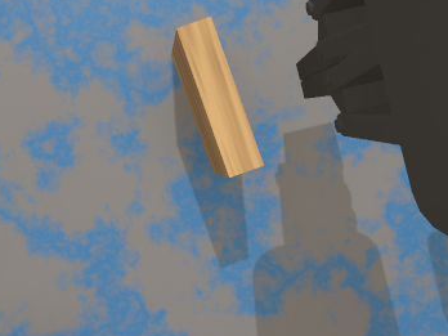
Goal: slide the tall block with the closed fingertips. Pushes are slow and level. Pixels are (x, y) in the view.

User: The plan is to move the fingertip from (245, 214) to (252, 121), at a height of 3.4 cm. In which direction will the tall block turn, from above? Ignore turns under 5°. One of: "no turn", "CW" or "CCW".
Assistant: CCW
